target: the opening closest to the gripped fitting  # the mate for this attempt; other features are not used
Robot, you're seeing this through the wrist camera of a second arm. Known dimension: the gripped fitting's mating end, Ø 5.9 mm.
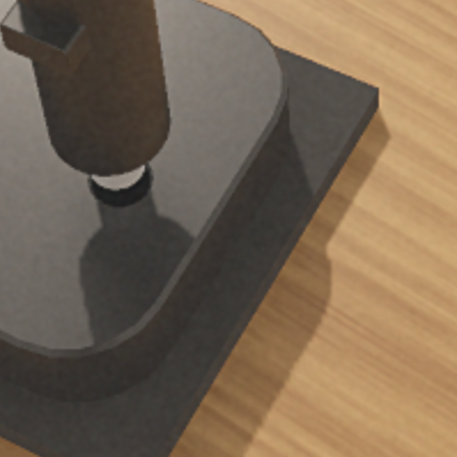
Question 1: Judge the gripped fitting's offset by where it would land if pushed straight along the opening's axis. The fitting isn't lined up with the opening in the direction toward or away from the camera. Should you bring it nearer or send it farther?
Nearer
